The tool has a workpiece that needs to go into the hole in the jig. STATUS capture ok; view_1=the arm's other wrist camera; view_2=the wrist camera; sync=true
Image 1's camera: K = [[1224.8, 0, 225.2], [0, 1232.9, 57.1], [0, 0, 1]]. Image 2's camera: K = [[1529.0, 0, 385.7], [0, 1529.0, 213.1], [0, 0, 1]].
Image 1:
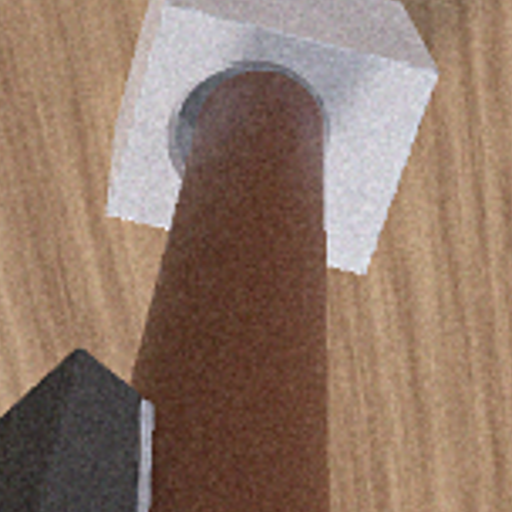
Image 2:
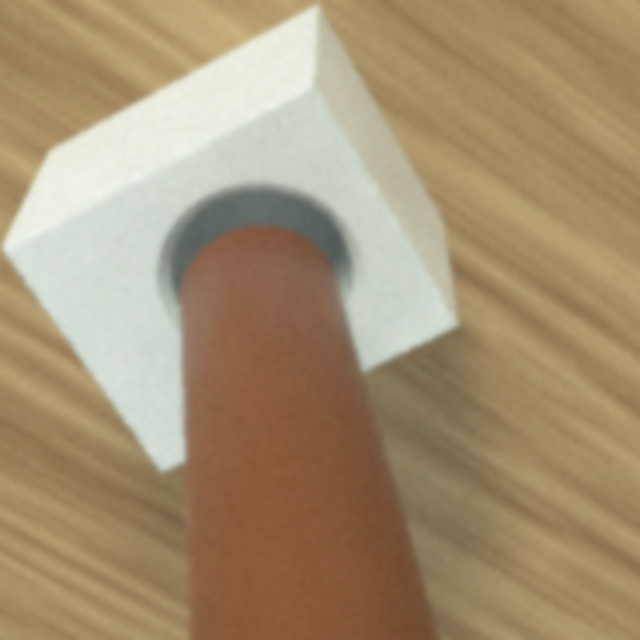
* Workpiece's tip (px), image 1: [260, 131]
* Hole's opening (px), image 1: [248, 136]
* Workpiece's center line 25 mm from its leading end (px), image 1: [252, 198]
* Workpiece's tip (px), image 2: [259, 300]
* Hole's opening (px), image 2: [261, 278]
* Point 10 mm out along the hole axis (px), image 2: [257, 314]
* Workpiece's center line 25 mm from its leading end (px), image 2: [274, 390]
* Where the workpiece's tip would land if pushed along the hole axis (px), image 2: [260, 295]
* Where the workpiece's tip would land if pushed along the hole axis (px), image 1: [259, 127]
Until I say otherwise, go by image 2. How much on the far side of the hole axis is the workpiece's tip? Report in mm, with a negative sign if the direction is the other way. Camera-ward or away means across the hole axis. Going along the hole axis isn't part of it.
2.3
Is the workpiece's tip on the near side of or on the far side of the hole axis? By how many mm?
2.3 mm to the far side
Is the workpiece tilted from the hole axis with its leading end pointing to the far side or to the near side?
Far side
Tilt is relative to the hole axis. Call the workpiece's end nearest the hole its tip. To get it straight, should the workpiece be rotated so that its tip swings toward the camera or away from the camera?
Toward the camera
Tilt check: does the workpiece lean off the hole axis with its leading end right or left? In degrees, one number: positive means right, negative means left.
-6
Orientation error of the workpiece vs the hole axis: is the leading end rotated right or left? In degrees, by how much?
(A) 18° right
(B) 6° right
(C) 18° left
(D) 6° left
D
